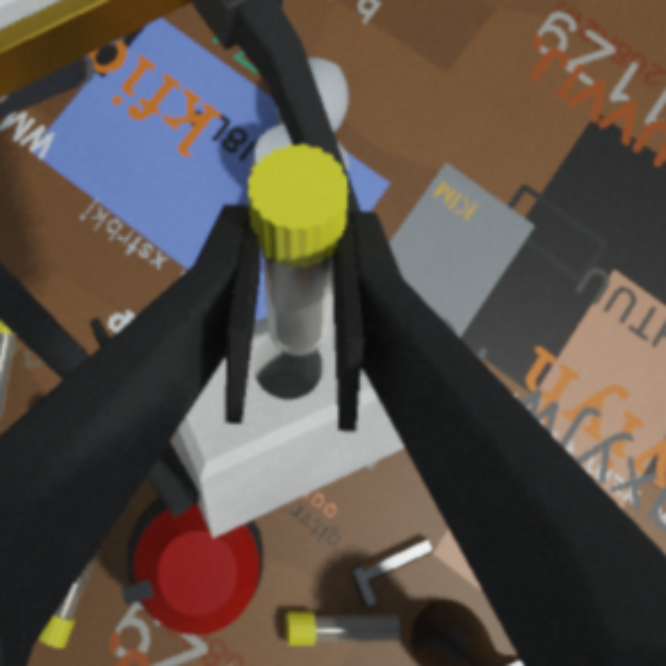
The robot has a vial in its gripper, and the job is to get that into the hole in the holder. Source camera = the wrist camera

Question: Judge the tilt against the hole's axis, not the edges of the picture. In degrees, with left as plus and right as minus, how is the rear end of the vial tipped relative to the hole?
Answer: +2°
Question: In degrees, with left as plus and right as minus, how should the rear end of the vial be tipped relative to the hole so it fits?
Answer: -2°
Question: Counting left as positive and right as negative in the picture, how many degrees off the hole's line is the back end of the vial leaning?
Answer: 2°
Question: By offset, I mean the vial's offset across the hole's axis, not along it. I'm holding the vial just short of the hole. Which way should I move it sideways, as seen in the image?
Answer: Left.
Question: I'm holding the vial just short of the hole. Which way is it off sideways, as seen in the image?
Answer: Right.
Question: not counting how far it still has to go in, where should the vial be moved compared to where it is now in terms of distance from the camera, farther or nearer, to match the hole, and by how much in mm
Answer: nearer, 2.9 mm
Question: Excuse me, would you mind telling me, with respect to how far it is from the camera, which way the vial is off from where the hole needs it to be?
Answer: Too far from the camera
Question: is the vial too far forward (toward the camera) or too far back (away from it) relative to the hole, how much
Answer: too far back, 2.9 mm
